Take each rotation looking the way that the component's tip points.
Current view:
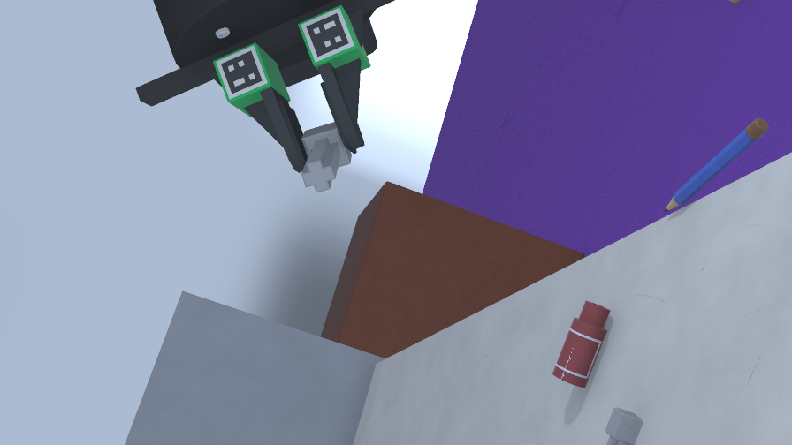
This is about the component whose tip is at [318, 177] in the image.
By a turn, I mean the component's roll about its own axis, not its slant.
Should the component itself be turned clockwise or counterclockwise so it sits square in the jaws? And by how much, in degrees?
6° clockwise
